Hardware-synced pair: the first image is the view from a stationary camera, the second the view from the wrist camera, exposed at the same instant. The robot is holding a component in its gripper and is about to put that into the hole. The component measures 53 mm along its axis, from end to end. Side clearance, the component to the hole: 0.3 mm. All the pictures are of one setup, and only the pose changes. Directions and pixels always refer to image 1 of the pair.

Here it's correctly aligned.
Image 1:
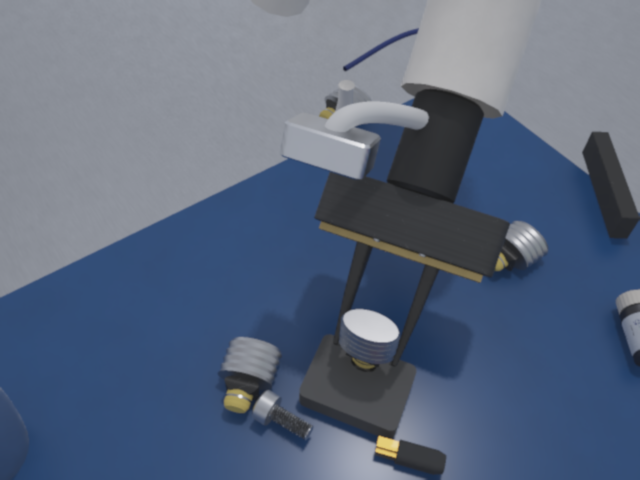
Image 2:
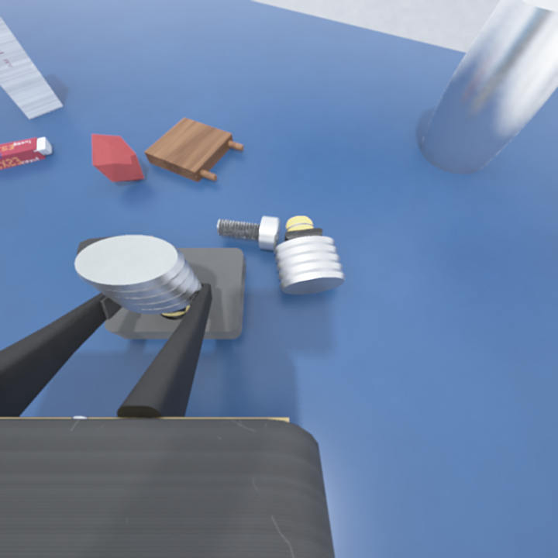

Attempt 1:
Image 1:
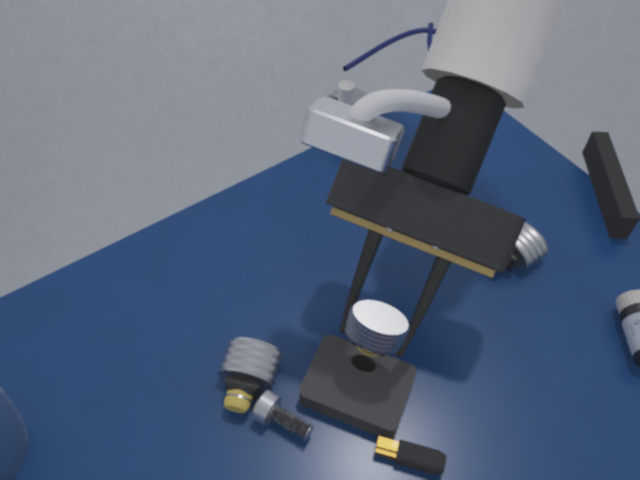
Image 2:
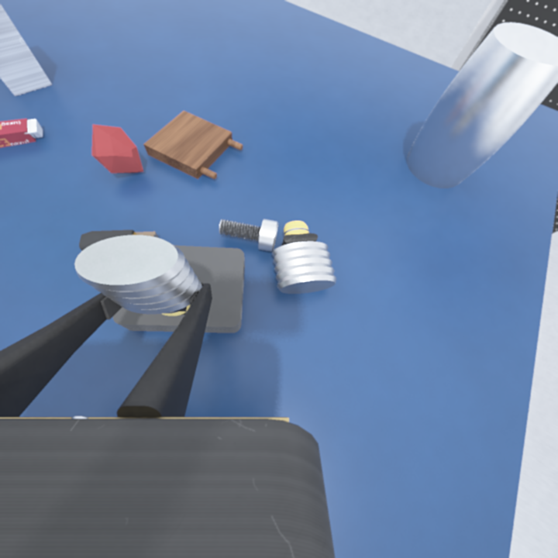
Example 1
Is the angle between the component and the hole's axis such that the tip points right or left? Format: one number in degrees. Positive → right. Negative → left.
-4.7
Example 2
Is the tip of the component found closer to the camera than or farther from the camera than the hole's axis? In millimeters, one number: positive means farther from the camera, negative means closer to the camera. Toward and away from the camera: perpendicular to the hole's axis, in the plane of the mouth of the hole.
5.7
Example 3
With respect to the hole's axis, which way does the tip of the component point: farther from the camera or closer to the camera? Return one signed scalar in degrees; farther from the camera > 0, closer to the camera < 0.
3.5
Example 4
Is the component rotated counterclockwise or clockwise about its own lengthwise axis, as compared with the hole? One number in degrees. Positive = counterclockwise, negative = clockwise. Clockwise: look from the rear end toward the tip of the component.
1.1
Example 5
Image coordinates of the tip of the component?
x=367, y=349
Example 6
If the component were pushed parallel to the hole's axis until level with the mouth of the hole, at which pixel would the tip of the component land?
x=366, y=356
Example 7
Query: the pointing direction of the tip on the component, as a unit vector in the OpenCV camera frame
[-0.10, 0.55, 0.83]
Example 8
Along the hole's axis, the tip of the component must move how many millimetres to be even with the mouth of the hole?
11.4 mm

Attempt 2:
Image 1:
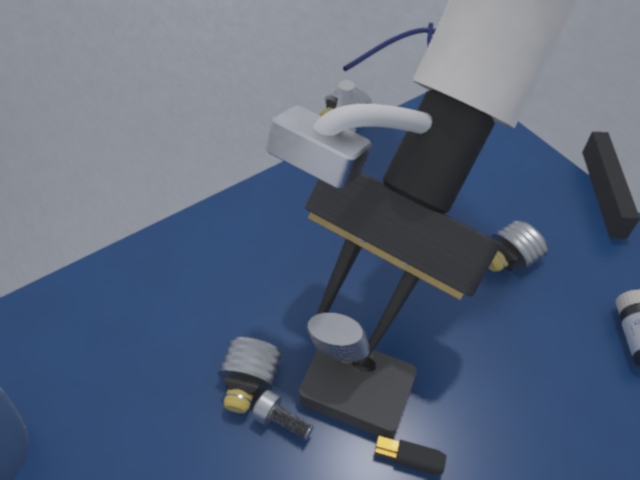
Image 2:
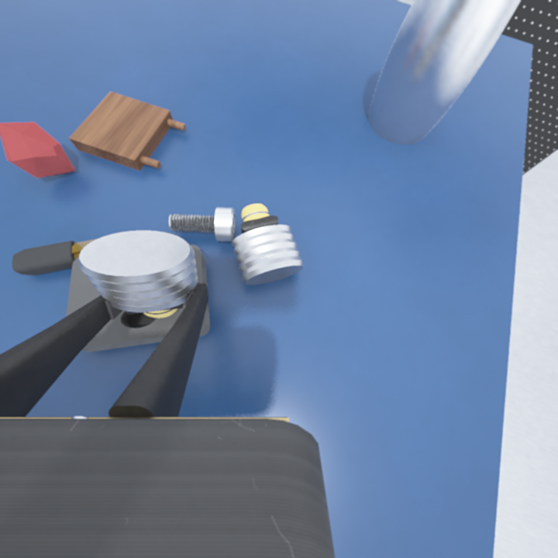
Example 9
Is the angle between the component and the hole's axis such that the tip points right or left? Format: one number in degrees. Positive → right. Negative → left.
11.0
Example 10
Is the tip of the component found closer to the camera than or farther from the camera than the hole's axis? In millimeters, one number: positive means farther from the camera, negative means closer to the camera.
1.5
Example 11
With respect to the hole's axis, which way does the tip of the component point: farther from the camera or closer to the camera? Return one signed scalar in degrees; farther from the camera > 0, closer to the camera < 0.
9.4
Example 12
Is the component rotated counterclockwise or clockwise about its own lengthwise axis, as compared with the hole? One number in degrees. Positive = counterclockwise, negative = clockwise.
2.7
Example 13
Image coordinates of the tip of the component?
x=346, y=356
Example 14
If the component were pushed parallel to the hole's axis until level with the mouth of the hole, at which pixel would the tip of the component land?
x=346, y=358
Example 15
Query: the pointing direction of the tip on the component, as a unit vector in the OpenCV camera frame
[0.18, 0.51, 0.84]
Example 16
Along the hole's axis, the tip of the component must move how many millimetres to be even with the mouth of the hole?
3.2 mm

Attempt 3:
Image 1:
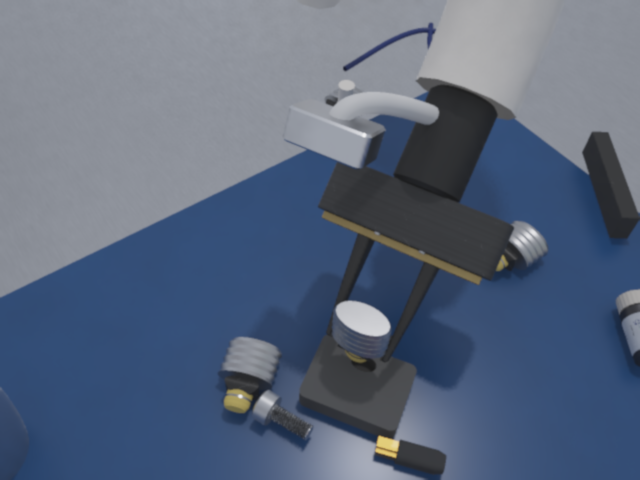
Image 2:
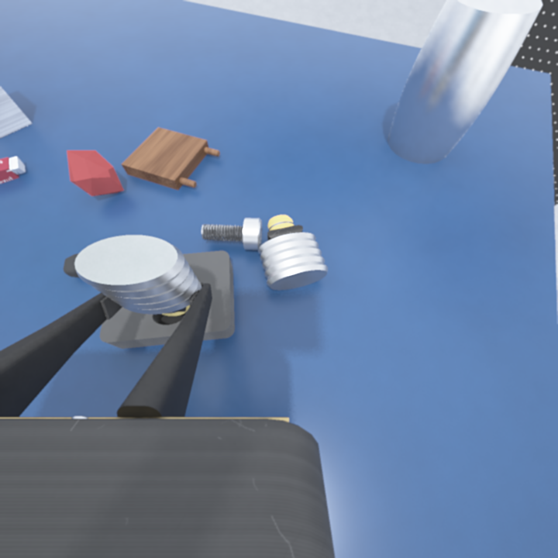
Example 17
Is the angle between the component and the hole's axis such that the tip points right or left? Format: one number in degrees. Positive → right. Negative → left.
0.0
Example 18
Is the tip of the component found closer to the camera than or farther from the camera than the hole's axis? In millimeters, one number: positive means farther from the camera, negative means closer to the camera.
0.8
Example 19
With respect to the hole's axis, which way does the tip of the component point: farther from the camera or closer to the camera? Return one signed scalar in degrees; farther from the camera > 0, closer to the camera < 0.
0.0
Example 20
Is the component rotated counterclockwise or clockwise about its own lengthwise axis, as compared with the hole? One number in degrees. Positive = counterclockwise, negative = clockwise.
-6.0
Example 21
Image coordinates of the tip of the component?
x=356, y=355
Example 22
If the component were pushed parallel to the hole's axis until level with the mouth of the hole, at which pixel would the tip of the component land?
x=355, y=360
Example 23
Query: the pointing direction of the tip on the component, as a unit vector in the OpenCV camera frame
[-0.04, 0.62, 0.78]
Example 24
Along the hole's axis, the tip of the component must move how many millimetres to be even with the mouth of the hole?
8.4 mm

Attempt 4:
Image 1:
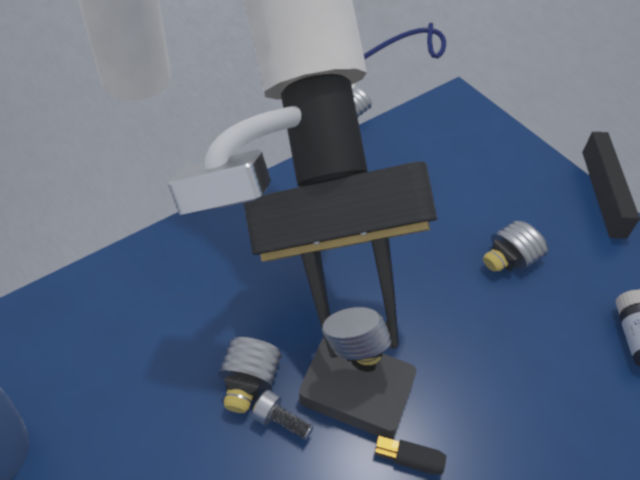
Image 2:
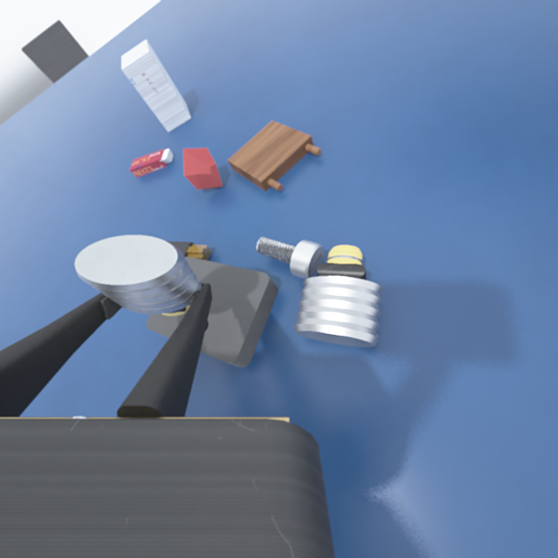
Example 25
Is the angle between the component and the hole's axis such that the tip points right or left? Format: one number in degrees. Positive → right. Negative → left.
19.1
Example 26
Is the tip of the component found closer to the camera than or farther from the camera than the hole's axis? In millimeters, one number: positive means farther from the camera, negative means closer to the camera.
-4.2
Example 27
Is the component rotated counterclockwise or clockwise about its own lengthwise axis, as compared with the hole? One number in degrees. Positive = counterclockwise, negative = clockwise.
22.2
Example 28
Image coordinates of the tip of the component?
x=370, y=358
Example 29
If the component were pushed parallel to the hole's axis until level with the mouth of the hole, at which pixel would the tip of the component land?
x=367, y=369
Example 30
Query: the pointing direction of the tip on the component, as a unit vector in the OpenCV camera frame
[0.30, 0.60, 0.74]
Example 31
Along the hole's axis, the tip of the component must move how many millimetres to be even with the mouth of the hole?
16.4 mm
